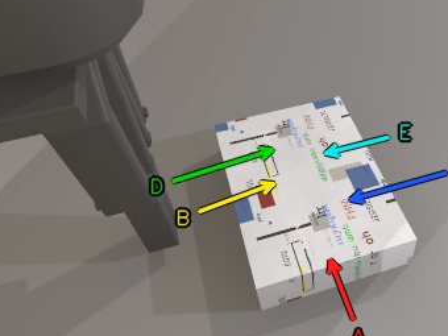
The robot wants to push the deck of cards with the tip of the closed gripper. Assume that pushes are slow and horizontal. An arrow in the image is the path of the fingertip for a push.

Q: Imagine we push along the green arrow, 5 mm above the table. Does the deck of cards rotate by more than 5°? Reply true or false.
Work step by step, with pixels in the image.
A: The push goes from (173, 180) to (271, 150).
In the image, it goes mostly right.
The center of mass is at (305, 188). Projected to the push's height, it's at (306, 194).
The push's line passes above the center of mass.
Pushing right, above the center of mass, turns it clockwise.
Answer: true
